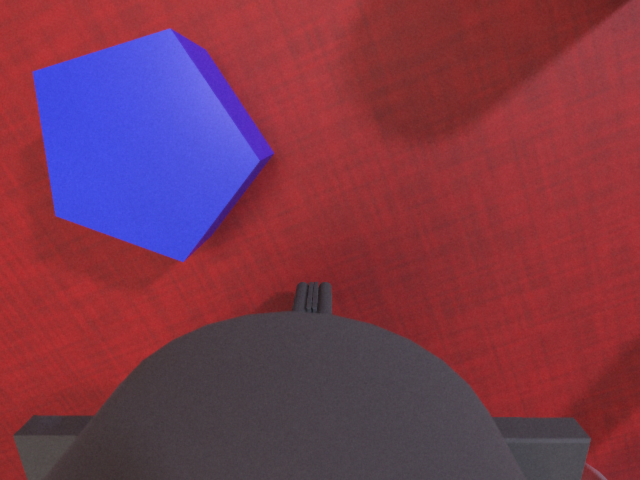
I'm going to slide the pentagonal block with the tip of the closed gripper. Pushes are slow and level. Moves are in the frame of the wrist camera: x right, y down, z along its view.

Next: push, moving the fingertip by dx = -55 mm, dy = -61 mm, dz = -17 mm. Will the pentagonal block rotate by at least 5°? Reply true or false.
false

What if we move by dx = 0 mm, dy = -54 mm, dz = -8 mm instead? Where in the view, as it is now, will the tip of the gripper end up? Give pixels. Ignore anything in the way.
(314, 157)
